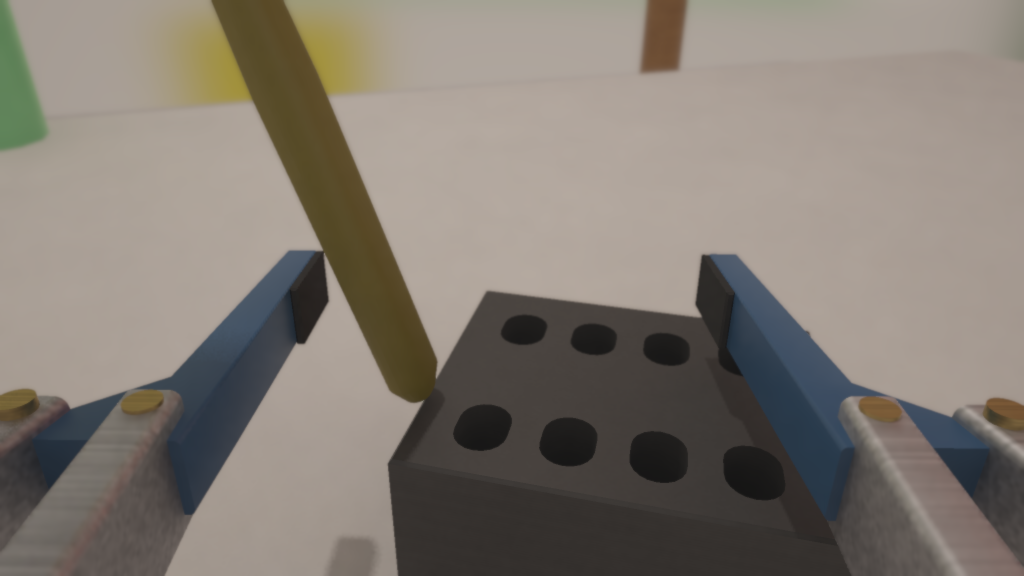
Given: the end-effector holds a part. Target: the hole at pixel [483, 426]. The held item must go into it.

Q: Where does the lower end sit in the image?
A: [420, 390]

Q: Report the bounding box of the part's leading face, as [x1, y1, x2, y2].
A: [406, 378, 435, 403]

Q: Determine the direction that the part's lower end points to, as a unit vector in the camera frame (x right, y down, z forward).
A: [0.27, 0.83, 0.48]

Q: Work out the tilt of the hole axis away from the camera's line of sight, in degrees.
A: 51 degrees

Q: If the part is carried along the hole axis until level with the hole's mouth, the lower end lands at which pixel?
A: [421, 397]

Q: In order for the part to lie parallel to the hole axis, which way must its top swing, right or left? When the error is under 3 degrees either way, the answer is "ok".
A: Right

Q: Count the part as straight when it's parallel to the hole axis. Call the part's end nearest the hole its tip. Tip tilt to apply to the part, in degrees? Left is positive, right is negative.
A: +17°

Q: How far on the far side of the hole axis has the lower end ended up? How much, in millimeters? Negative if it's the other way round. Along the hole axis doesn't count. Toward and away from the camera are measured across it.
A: 9

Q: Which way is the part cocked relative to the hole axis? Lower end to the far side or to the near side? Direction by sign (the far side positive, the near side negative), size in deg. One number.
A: 0
